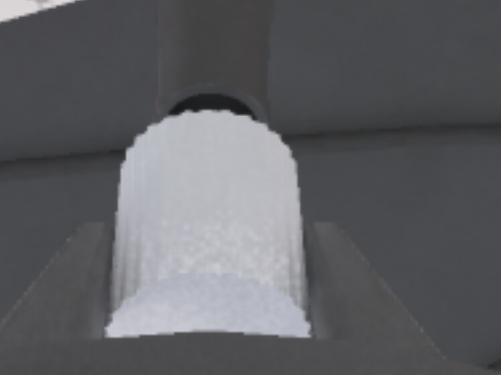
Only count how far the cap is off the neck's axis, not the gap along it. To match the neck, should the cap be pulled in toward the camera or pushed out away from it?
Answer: Pushed out
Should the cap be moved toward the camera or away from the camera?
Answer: away from the camera
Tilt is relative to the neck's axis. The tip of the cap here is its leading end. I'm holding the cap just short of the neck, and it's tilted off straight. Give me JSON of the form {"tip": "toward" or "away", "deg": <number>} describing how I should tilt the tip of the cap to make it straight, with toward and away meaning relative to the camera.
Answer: {"tip": "toward", "deg": 4}
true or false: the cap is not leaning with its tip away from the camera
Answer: false
